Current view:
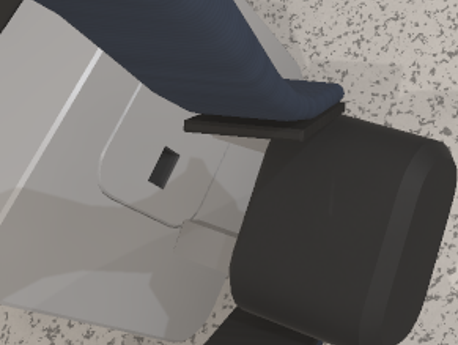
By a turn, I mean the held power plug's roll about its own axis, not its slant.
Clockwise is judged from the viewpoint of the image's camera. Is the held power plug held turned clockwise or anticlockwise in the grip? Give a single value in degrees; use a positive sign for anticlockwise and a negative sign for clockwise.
-17
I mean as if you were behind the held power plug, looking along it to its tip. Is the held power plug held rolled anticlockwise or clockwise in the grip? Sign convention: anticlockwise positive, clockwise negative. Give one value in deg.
-17
